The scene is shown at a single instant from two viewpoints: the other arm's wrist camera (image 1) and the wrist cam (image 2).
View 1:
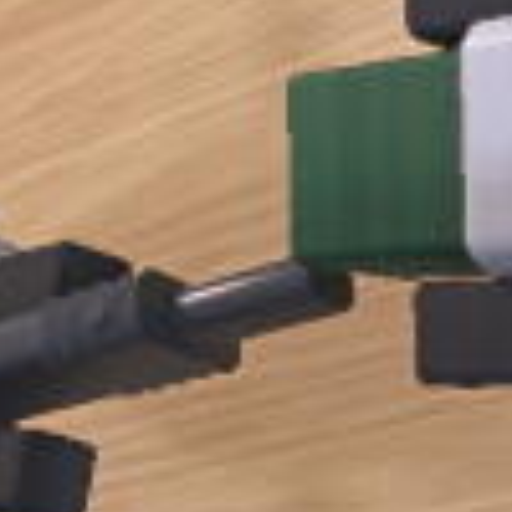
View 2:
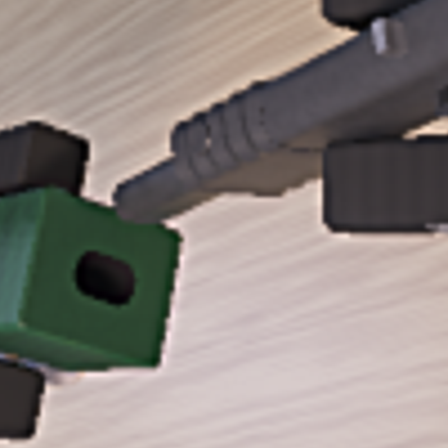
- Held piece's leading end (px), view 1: (332, 281)
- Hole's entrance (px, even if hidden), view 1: (349, 181)
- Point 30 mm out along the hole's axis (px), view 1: (56, 216)
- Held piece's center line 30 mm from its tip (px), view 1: (43, 363)
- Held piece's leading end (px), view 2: (139, 204)
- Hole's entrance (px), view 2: (105, 278)
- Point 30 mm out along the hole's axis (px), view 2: (318, 251)
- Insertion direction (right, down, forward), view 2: [-0.44, 0.06, 0.90]
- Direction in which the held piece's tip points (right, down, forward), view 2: [-0.45, 0.23, 0.86]
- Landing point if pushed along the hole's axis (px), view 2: (125, 206)
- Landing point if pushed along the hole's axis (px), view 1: (357, 279)

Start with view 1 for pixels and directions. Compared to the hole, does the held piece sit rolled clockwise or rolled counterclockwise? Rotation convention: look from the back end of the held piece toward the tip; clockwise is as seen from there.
Counterclockwise

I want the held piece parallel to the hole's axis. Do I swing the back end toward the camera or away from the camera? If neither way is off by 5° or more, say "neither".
neither

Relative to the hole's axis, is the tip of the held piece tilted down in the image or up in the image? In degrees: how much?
Up, 10°

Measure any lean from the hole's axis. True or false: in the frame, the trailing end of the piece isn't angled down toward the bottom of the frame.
False

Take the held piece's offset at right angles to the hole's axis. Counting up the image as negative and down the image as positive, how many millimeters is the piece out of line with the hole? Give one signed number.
+7.2 mm

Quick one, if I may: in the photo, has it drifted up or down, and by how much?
Down, 7.2 mm
